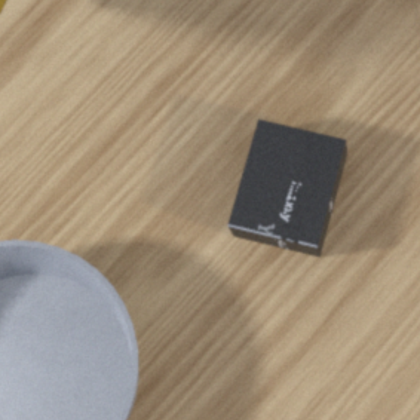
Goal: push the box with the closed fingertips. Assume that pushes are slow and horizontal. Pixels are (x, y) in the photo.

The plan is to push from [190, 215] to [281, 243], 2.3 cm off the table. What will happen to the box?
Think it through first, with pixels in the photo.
In the photo, it goes mostly right.
The center of mass is at [289, 188].
The push's line passes below the center of mass.
Pushing right, below the center of mass, turns it counterclockwise.
Answer: It slides, and turns counterclockwise by about 40° (seen from above).
